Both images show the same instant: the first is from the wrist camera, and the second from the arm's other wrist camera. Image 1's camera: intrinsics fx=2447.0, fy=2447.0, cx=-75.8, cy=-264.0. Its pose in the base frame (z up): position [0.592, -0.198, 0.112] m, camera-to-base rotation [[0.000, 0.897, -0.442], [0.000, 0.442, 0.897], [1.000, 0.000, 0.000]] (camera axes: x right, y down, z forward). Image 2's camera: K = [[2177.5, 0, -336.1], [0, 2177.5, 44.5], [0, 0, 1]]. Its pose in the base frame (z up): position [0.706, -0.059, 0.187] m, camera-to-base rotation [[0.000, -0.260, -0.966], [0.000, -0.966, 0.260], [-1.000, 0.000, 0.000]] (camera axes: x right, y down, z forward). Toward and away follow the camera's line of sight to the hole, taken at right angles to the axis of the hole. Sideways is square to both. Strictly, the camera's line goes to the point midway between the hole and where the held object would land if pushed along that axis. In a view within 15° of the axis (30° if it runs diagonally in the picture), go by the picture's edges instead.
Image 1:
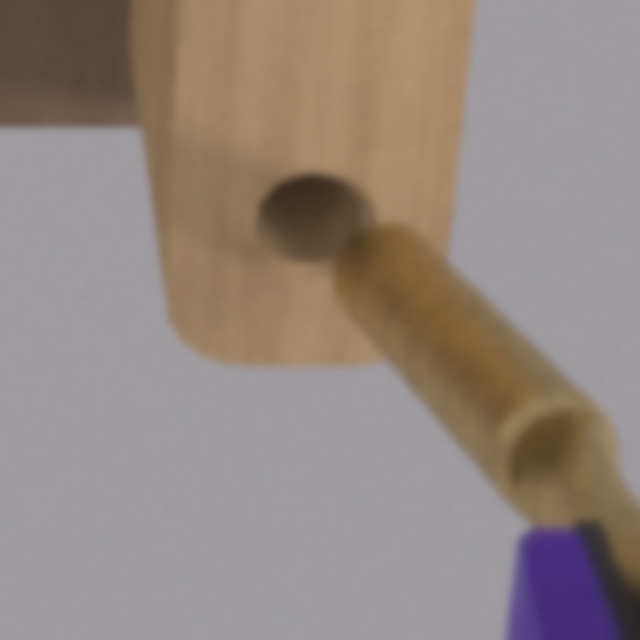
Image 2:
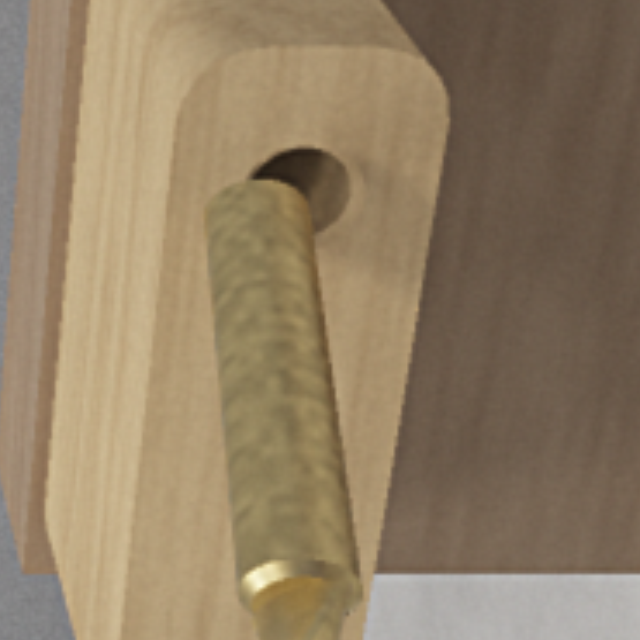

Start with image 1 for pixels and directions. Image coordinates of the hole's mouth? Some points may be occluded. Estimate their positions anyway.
(310, 225)

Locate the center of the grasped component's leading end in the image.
(382, 272)

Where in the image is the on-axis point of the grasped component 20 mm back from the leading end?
(480, 376)

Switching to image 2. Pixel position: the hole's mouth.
(301, 198)

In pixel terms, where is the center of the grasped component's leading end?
(255, 208)

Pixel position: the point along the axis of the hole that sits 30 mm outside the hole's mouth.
(431, 430)

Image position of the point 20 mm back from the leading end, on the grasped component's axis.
(281, 430)

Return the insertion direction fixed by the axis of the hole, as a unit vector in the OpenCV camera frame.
[0.00, -0.41, 0.91]

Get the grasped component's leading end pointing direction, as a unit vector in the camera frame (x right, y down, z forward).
[0.11, -0.68, 0.73]

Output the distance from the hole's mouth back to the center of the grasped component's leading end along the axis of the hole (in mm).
3.7 mm

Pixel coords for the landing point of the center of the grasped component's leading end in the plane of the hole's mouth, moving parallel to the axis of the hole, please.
(243, 183)

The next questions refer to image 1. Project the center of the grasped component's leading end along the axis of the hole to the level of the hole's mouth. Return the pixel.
(373, 239)

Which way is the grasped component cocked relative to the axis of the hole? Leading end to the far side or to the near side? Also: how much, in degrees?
far side, 16 degrees

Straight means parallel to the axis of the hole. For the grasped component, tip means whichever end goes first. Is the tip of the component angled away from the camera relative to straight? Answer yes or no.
yes

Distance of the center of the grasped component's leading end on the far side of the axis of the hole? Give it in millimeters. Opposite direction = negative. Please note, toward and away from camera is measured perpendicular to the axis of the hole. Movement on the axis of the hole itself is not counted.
2.4

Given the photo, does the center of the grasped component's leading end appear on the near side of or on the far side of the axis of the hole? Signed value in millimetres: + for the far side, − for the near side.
2.4

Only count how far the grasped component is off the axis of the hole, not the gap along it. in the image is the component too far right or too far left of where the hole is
too far right

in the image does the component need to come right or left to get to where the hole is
left

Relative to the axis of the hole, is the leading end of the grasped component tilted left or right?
left

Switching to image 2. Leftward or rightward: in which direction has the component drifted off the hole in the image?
Leftward

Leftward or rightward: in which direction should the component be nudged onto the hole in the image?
Rightward

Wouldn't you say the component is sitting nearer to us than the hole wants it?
Yes

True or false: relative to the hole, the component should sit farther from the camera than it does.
True
